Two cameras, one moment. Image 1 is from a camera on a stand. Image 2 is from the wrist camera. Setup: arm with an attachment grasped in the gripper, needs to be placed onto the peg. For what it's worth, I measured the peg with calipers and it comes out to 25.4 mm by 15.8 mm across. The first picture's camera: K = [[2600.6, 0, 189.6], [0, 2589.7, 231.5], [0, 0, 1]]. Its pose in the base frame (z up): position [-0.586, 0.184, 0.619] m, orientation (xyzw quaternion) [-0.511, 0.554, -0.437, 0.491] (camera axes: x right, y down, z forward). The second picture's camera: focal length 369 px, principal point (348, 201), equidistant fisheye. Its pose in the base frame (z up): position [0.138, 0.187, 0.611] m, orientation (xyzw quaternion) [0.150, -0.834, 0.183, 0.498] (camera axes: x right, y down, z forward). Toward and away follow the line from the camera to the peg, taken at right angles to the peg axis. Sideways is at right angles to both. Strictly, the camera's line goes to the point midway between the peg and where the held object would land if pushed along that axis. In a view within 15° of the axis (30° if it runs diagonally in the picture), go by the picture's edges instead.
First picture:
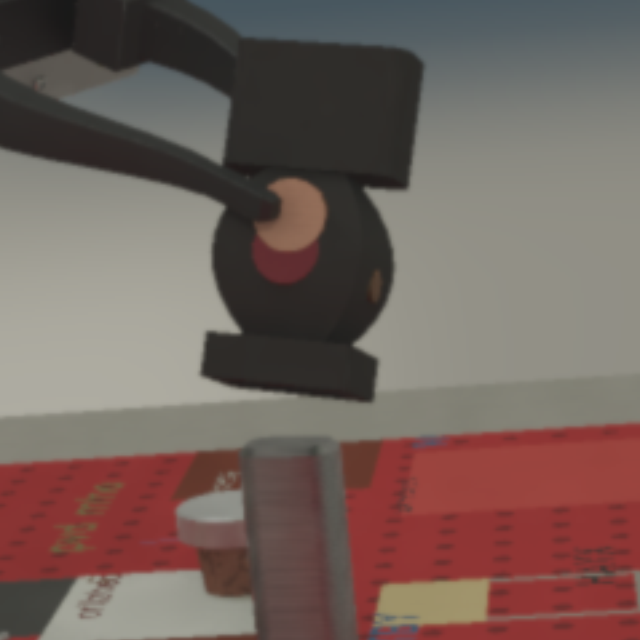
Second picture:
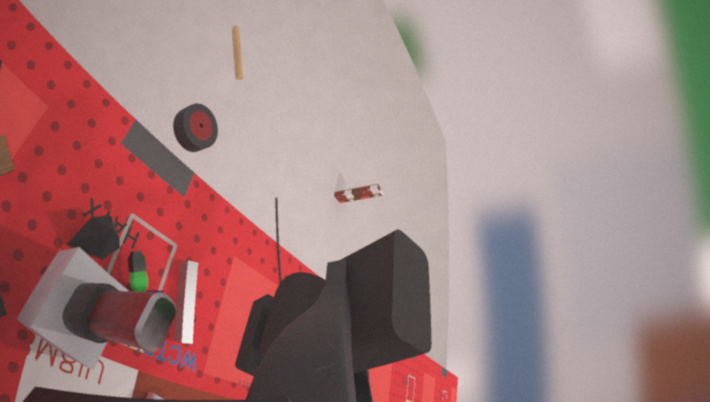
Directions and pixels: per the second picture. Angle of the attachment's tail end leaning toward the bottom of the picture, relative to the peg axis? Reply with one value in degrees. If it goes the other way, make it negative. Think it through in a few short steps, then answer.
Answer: Leading end at (266, 344)
50 mm back along its center line: (345, 315)
If it were straight, that would be at (366, 349)
The difference has a component of 32.6 px toward the top of the picture
At about 2.59 px/mm, that's 32.6 / 2.59 = 12.6 mm
Its tail end leans asin(12.6 / 50) = 15° that way, so its leading end points toward the bottom of the picture
Answer: -15
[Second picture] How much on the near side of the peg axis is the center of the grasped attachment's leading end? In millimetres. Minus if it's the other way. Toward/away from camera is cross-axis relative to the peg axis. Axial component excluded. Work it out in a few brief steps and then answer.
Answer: The second picture: leading end at (266, 344), peg at (159, 322)
The first picture: leading end at (287, 389), peg at (288, 441)
Let g be the gap along the axis, d the offset away from the second picture's camera, and s the offset downward in the second picture
s ≈ 4.1 mm
In the second picture it looks 49.4 mm out along the axis: 0.55 g + 0.83 d - 0.02 s = 49.4
In the first picture it looks 11.9 mm out along the axis: 0.98 g - 0.22 d - 0.02 s = 11.9
Solving: g = 22.3 mm, d = 44.8 mm
Answer: -44.8
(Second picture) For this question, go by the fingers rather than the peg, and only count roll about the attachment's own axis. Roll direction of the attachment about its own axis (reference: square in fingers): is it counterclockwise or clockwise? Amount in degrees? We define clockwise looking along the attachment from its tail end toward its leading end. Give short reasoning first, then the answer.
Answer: Across its leading end, its midline runs from (258, 379) to (274, 311)
Square in the fingers, that would run from (244, 368) to (286, 321)
So it's rolled about 25° counterclockwise
Answer: counterclockwise, 25°
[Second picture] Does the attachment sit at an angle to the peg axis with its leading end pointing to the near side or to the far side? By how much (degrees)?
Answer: far side, 15°
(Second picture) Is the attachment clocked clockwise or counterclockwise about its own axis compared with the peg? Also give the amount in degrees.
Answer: 0°
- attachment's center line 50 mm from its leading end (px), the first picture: (315, 178)
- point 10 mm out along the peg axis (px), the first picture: (284, 402)
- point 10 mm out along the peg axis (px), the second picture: (172, 324)
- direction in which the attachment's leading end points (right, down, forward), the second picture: [-0.72, 0.46, 0.51]
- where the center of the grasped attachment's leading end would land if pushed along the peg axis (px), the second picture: (232, 340)
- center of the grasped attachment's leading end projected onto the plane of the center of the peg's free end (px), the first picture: (296, 483)
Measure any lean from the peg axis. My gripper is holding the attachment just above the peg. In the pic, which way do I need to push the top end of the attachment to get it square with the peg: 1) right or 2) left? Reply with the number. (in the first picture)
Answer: 2
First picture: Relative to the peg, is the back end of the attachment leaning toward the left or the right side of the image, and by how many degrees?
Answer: Toward the right side, 13 degrees
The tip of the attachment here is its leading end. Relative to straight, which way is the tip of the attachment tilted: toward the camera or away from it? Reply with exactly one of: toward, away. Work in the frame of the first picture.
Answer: toward
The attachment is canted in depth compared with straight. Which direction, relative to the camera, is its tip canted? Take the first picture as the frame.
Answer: Toward the camera
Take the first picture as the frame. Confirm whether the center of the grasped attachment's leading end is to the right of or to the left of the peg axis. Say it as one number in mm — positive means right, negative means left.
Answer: 0.9
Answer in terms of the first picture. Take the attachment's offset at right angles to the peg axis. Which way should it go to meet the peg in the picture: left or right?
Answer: Left
